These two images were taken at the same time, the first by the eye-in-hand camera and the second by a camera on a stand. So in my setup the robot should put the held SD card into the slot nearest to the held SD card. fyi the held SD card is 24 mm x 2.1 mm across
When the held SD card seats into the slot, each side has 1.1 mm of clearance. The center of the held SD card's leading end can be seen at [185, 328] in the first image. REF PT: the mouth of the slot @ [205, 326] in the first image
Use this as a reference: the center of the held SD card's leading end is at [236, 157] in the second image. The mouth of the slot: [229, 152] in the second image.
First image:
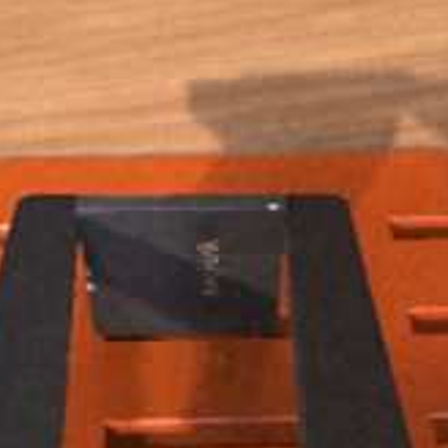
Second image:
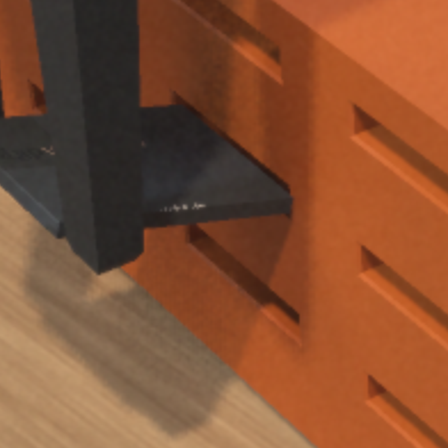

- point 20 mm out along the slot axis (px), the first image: [207, 212]
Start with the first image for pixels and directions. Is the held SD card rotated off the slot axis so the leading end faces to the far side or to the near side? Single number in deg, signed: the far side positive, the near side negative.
17.9
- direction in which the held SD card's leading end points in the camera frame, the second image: [0.73, -0.15, 0.66]
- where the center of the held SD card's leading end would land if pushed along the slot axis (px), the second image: [240, 155]
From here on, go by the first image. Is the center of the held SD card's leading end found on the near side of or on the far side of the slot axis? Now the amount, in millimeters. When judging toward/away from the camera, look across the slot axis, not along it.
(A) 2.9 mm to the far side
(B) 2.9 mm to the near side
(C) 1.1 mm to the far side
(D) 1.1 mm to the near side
D
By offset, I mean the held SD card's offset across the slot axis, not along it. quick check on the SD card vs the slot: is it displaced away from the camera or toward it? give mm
toward the camera, 1.1 mm
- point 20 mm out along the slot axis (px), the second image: [83, 209]
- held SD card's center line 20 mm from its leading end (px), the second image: [93, 170]
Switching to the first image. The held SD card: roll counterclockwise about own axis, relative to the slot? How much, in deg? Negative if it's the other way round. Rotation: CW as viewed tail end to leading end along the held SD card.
-2.0
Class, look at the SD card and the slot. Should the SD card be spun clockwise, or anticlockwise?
anticlockwise
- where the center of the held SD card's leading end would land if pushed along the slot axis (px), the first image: [185, 331]
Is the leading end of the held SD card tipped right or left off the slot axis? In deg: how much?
0.8° right
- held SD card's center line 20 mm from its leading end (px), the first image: [182, 253]
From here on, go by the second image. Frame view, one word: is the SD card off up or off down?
down
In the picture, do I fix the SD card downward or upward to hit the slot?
Fix it upward in the picture.
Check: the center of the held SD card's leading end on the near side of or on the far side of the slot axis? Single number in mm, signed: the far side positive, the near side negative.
-2.7
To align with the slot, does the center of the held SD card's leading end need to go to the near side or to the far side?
far side
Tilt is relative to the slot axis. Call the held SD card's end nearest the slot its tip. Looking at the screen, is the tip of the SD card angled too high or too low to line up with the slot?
Too low
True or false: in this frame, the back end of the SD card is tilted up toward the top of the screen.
True
